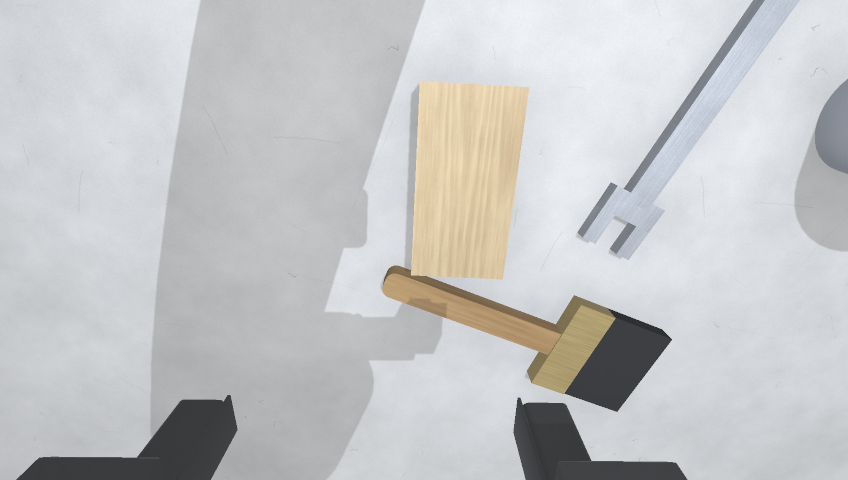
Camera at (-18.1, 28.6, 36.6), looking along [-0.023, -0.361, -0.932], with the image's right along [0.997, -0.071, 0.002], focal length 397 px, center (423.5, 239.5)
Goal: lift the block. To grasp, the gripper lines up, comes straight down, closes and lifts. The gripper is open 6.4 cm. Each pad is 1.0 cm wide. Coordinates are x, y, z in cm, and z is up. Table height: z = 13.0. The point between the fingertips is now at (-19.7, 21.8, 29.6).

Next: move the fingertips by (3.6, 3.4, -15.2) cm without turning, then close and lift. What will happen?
It's held firmly, and lifts cleanly.

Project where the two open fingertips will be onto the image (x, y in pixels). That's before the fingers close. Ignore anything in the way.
(405, 149) and (522, 151)

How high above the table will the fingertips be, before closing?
1.4 cm

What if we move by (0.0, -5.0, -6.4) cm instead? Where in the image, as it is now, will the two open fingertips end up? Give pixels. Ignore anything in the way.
(329, 387) and (481, 388)

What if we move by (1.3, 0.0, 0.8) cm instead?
(278, 439) and (586, 442)

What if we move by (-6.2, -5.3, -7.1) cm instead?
(197, 389) and (341, 390)

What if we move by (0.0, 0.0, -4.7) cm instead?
(296, 305) and (485, 307)

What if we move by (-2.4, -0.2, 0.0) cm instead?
(133, 425) and (411, 428)

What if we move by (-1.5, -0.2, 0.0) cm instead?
(173, 421) and (451, 424)

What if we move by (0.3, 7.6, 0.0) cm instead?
(139, 42) and (542, 48)
